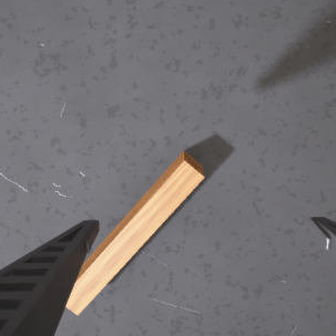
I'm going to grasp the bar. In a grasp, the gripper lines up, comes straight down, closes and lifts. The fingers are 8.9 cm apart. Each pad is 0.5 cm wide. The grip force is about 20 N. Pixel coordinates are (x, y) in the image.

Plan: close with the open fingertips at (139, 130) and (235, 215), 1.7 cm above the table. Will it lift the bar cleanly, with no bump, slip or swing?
Yes.
